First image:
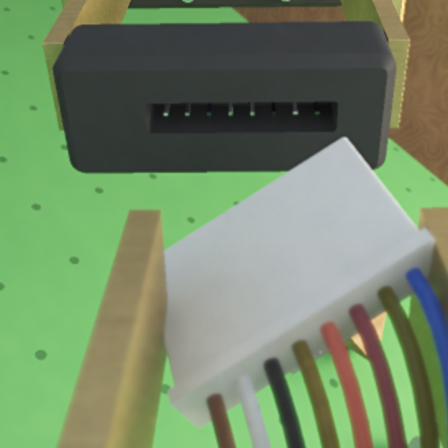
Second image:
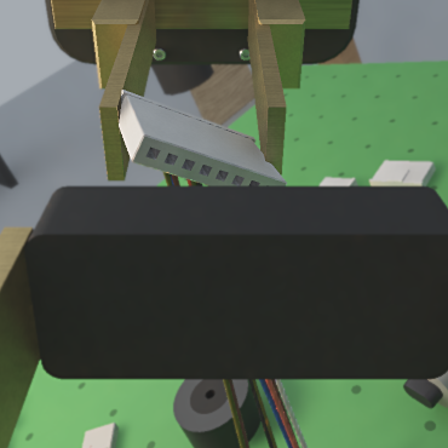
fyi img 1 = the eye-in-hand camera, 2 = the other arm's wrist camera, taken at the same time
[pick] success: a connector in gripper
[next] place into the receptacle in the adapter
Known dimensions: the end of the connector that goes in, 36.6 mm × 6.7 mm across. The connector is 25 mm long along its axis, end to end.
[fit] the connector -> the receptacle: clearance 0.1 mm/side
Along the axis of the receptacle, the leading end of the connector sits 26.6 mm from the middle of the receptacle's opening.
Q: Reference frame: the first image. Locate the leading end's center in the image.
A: (253, 211)

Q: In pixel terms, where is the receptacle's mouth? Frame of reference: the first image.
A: (241, 117)

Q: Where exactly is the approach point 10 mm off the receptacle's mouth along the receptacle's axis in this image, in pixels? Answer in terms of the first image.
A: (240, 148)

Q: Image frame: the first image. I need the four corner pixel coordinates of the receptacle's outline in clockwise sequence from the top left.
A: (143, 103), (338, 101), (336, 131), (147, 133)

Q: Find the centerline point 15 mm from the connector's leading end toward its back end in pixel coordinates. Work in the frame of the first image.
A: (286, 279)

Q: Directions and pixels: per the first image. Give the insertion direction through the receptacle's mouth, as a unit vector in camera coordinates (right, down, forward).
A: [0.00, -0.51, 0.86]

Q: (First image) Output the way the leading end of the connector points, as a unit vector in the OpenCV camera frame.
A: [-0.29, -0.47, 0.84]

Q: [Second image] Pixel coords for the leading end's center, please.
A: (213, 173)

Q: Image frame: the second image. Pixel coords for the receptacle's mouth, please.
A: (226, 243)

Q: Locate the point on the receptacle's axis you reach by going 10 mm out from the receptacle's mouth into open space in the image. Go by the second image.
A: (225, 213)

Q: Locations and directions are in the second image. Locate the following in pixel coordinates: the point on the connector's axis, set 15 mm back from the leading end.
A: (195, 143)

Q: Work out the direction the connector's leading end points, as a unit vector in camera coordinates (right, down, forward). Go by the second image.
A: [0.29, 0.39, -0.87]

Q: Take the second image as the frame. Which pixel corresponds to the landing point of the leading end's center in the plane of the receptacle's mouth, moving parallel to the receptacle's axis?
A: (213, 244)

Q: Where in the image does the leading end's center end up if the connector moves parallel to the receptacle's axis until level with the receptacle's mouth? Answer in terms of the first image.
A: (253, 118)

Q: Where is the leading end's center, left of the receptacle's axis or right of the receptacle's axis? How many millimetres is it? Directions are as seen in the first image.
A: 2.3 mm right

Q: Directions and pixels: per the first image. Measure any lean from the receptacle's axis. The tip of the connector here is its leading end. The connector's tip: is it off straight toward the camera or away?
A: Away, by 2°.

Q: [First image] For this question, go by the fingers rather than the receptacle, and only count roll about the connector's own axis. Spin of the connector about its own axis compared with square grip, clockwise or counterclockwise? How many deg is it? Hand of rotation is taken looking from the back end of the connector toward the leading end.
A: 27 degrees counterclockwise

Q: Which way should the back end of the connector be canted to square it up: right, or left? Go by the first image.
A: It should be canted left.

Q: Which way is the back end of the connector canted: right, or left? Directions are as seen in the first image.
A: It's canted right.

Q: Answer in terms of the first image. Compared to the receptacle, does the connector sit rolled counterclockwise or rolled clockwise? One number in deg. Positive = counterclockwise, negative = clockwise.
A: 27

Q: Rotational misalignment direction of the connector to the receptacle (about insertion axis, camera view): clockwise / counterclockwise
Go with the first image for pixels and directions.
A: counterclockwise
